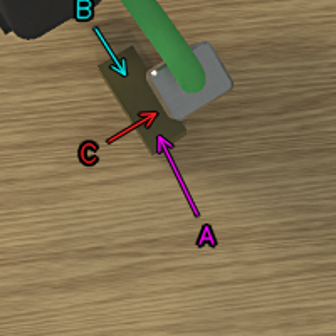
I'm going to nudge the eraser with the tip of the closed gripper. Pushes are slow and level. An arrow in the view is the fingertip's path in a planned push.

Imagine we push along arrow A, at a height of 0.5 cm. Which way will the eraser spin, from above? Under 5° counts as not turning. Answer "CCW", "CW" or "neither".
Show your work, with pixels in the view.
The push goes from (197, 214) to (159, 137).
In the view, it goes mostly up.
The center of mass is at (142, 100).
The push's line passes through the center of mass.
Pushing up, through the center of mass, slides it with almost no turn.
Answer: neither
